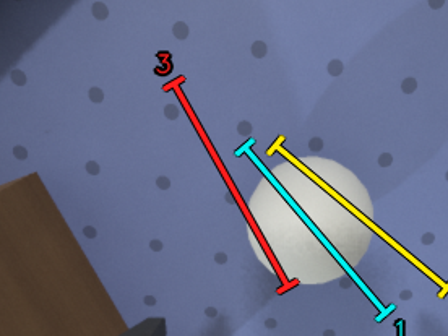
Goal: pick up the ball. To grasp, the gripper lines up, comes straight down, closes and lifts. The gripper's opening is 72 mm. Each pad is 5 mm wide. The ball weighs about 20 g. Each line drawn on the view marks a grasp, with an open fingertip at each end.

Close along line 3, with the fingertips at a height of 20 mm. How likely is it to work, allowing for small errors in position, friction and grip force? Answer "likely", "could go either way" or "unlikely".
unlikely
